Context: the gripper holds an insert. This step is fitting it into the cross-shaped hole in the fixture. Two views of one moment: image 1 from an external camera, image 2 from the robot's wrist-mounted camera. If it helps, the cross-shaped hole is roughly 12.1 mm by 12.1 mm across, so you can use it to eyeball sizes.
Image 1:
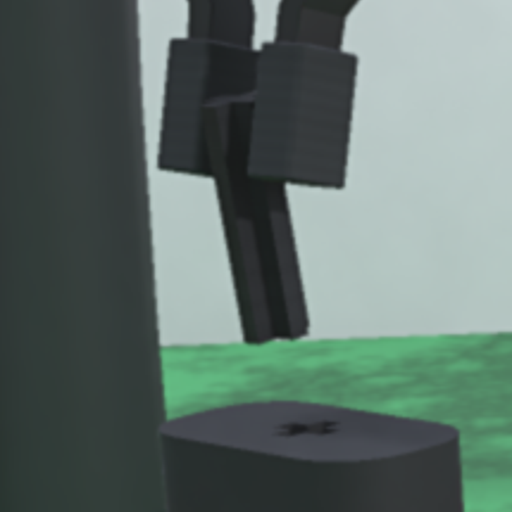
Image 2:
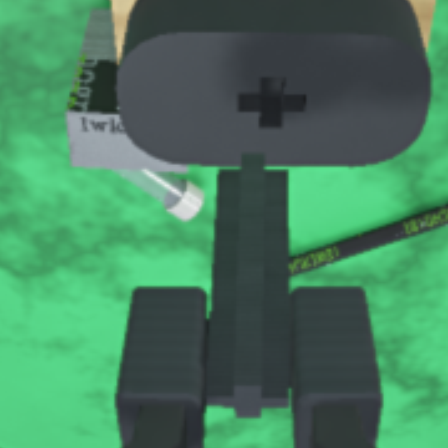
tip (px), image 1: [277, 335]
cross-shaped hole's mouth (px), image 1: [306, 428]
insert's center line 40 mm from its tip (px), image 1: [235, 101]
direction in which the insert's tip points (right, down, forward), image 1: [0.11, 0.93, 0.34]
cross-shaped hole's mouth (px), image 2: [271, 103]
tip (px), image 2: [253, 175]
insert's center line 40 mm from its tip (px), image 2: [247, 399]
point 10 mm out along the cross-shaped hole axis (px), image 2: [272, 141]
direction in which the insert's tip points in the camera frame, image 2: [0.02, -0.77, 0.64]
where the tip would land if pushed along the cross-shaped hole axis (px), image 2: [252, 110]
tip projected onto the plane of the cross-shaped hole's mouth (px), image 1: [285, 428]
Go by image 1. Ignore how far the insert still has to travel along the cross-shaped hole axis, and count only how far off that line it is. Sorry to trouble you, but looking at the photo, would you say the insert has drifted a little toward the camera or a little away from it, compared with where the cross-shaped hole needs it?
away
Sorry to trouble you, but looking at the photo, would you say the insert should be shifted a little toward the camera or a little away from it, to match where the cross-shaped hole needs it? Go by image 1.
toward
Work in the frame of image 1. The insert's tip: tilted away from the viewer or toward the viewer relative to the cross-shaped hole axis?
away
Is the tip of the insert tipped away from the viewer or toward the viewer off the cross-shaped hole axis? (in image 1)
away
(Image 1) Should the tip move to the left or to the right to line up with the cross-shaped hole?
right
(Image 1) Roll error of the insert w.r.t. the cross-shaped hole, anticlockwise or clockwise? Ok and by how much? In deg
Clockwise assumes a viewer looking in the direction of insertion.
anticlockwise, 1 degree
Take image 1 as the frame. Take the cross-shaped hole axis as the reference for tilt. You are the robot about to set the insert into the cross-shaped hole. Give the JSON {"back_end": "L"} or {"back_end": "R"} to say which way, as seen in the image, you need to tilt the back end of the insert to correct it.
{"back_end": "R"}
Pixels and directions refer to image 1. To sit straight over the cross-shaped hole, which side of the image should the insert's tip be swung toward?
Left
